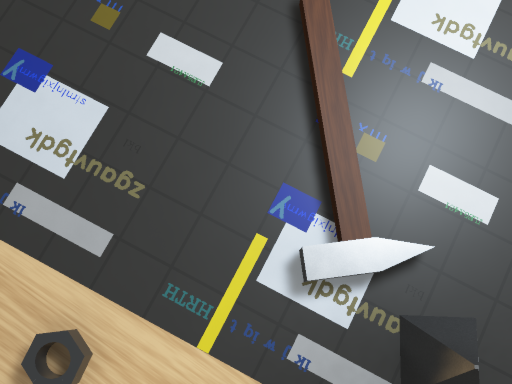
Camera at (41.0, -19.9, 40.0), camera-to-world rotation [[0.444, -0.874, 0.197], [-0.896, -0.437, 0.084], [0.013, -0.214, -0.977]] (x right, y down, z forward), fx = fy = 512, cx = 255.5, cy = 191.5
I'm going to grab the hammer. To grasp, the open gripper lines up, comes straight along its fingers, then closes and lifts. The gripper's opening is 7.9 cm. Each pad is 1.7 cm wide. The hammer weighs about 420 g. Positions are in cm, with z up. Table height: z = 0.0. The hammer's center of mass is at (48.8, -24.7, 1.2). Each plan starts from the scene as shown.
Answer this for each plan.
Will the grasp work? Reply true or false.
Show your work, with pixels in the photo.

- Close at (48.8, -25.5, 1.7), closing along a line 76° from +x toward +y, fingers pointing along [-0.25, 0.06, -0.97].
Open fingertips: (321, 207) and (404, 276)
Their height above the table: 1.7 cm
Way in: clear.
The fingers overlap it by 1.0 cm from their tips.
They meet a corner or a slope.
That's too steep for friction to hold.
Answer: false

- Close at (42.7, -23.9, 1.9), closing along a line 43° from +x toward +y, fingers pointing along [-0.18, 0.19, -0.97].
Open fingertips: (292, 254) and (325, 361)
Their height above the table: 1.9 cm
Way in: a finger hits the hammer at (307, 247).
Answer: false
